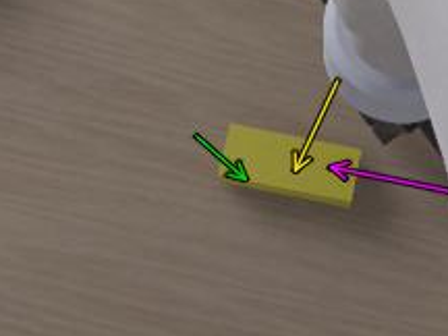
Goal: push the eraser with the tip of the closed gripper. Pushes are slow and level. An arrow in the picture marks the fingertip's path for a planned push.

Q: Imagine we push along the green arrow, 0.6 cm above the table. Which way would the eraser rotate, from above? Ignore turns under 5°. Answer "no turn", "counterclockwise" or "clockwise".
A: counterclockwise
